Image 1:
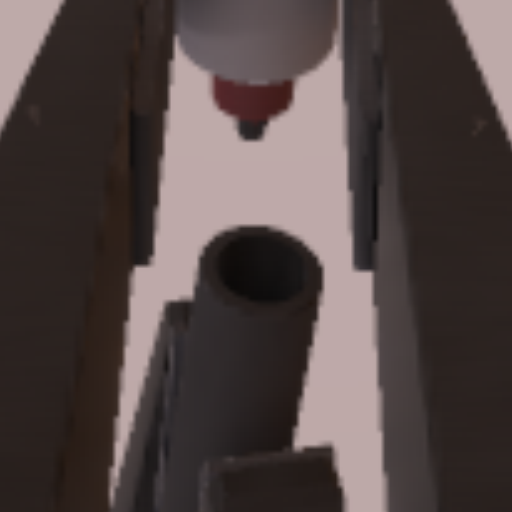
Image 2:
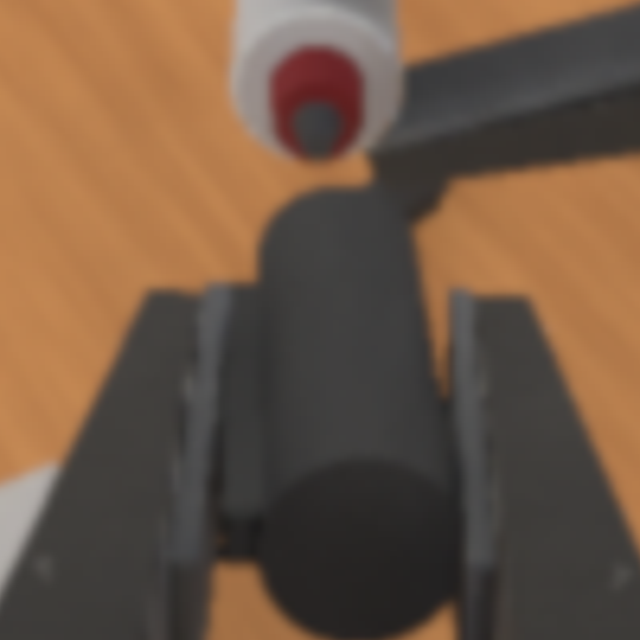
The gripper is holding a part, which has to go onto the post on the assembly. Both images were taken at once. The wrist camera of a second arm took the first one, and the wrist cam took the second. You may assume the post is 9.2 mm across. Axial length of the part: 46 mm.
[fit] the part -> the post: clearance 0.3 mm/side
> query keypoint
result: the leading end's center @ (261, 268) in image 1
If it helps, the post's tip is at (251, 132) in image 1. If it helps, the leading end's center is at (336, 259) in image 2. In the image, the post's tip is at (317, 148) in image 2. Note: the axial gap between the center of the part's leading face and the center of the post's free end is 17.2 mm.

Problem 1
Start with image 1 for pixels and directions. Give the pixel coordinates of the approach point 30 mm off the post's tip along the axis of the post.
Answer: (241, 349)
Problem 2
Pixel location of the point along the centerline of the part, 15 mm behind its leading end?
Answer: (243, 376)
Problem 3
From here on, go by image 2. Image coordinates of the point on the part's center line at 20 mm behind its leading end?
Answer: (346, 367)
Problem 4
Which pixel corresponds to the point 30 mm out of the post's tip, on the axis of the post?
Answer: (319, 325)
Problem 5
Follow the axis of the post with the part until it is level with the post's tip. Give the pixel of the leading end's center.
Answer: (334, 163)
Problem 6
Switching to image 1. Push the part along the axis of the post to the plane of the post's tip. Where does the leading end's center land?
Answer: (268, 140)
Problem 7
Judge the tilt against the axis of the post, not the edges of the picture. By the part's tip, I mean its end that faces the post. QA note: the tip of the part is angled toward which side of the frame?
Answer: Right
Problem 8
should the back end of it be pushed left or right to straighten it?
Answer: right
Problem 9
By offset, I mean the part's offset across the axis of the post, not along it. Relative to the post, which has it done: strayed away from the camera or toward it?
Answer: toward
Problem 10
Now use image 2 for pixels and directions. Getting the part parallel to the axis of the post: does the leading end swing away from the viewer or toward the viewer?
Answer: toward
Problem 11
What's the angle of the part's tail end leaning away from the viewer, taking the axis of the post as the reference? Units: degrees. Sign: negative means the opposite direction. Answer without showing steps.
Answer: -6
